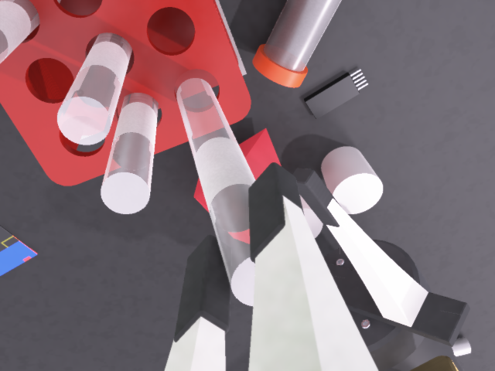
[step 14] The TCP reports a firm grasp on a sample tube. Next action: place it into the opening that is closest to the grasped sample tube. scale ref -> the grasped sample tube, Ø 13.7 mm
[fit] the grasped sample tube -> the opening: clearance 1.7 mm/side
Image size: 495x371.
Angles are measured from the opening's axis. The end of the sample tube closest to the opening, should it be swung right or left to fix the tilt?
It should be swung right.
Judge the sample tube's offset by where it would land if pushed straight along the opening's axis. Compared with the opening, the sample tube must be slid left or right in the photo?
Right
